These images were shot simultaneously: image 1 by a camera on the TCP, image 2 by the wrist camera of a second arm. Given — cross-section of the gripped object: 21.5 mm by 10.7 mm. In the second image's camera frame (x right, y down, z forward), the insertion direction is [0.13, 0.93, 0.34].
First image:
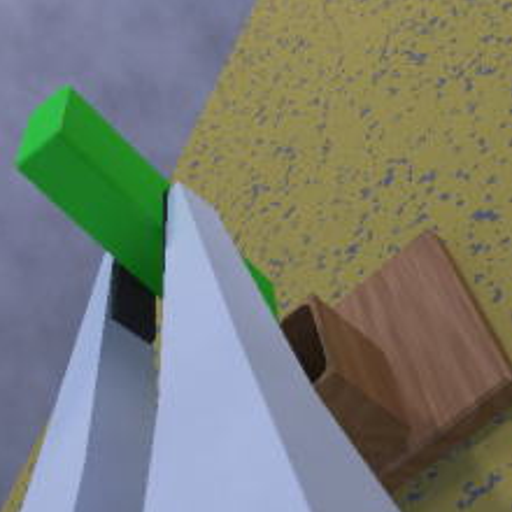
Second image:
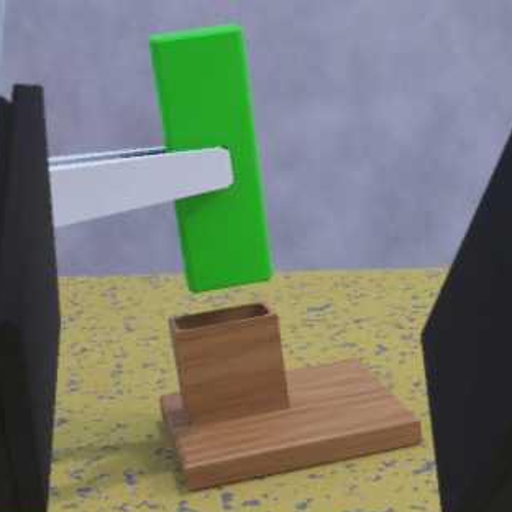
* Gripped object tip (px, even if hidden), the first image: x=258, y=326
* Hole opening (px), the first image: x=294, y=352
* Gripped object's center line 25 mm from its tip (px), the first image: x=176, y=250
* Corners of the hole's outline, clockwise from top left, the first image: x=264, y=335, x=308, y=299, x=329, y=370, x=279, y=409
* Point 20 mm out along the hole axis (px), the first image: x=226, y=299
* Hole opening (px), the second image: x=221, y=316
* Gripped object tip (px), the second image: x=229, y=281
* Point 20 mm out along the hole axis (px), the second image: x=209, y=239
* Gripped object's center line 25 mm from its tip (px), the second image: x=215, y=184
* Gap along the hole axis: 0.0082 m
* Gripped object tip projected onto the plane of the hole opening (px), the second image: x=234, y=312
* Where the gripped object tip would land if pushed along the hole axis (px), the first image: x=285, y=346
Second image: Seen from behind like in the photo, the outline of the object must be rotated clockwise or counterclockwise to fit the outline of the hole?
counterclockwise
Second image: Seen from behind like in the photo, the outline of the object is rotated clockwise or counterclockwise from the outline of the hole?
clockwise
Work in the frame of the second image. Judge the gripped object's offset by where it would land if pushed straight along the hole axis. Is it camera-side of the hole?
No.
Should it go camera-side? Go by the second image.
Yes.
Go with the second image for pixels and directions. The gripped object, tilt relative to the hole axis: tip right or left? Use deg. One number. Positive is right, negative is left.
0
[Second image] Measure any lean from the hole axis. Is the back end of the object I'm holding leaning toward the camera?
Yes.
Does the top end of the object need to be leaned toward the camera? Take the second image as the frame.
No
